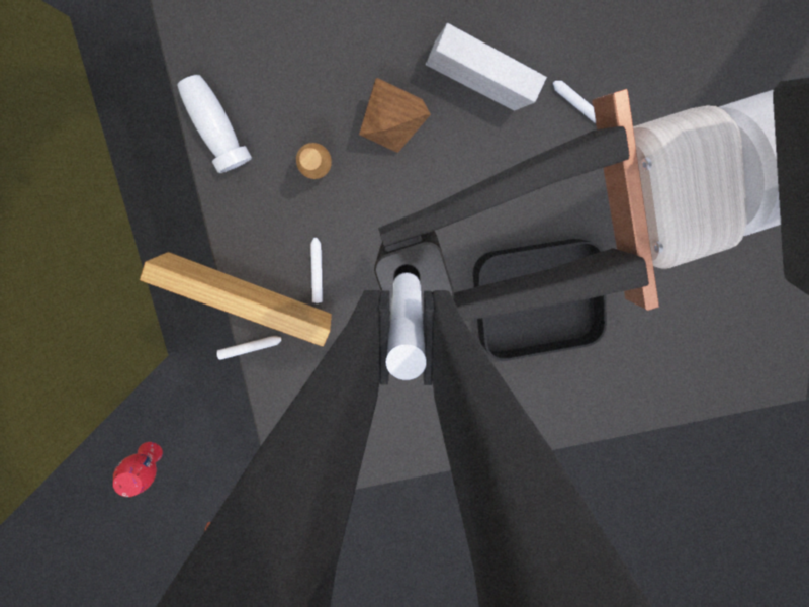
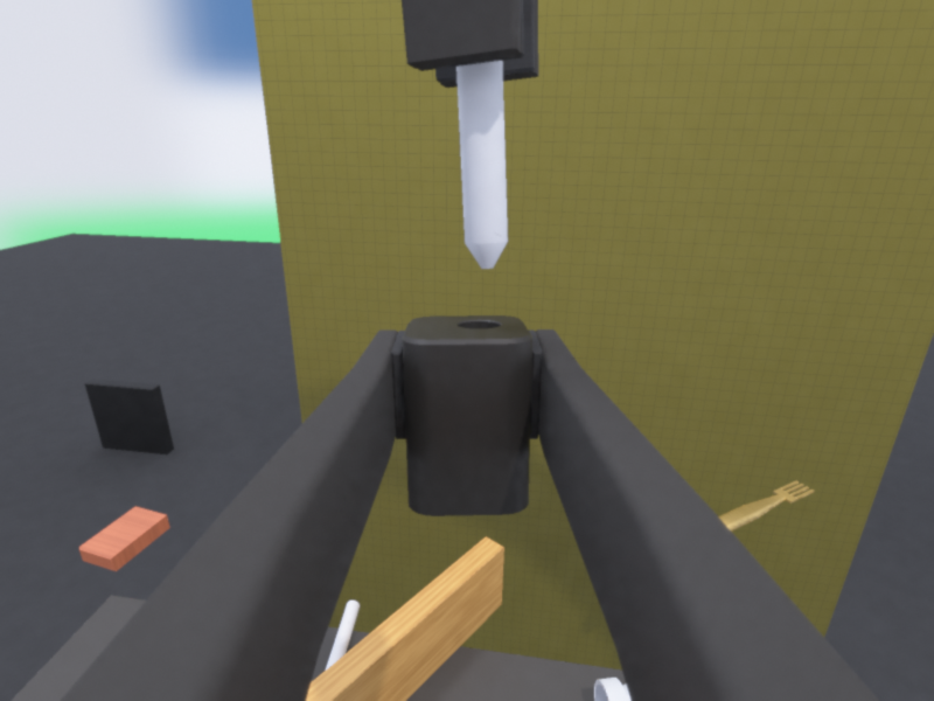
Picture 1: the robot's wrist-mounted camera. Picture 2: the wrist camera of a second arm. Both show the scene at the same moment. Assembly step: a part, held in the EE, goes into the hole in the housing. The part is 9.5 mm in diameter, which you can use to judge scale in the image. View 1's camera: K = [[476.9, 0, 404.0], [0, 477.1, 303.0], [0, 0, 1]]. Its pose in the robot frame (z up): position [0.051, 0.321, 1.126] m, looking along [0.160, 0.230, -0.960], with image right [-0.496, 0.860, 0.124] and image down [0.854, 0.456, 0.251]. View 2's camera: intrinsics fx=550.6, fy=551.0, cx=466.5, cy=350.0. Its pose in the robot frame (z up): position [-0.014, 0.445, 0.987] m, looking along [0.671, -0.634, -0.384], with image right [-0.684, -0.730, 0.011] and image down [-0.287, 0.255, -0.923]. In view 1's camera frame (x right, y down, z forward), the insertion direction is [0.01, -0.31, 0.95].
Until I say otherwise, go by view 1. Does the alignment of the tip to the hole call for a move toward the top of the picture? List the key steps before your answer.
Tip at (406, 281), hole at (406, 277)
Gap along the axis ≈ 13.0 mm
Pushed straight in, it lands at (406, 272)
Its miss has a component of 4.9 px toward the top of the picture
Scale that way ≈ 2.46 px/mm
Offset = 4.9 / 2.46 = 2.0 mm
So: no
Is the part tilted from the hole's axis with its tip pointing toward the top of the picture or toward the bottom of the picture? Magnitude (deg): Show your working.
Tip at (406, 281)
50 mm back along its center line: (406, 337)
If it were straight, that would be at (405, 330)
The difference has a component of 7.3 px toward the bottom of the picture
At about 3.47 px/mm, that's 7.3 / 3.47 = 2.1 mm
Its back end leans asin(2.1 / 50) = 2° that way, so its tip points toward the top of the picture
So: 2° up
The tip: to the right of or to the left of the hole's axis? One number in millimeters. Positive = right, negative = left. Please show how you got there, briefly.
Tip at (406, 281), hole at (406, 277)
Gap along the axis ≈ 13.0 mm
Pushed straight in, it lands at (406, 272)
Its miss has a component of 0.1 px right
Scale that way ≈ 2.54 px/mm
Offset = 0.1 / 2.54 = 0.0 mm
So: 0.0
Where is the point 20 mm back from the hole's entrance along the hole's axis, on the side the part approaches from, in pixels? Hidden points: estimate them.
(406, 291)
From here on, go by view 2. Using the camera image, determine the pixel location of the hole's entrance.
(479, 324)
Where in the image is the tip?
(487, 268)
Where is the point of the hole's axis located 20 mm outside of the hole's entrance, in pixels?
(478, 236)
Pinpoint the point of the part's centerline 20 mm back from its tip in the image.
(483, 175)
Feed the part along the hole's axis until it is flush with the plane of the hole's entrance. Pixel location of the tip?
(487, 324)
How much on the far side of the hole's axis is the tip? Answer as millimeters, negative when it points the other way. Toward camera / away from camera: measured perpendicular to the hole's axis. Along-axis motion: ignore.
-0.5
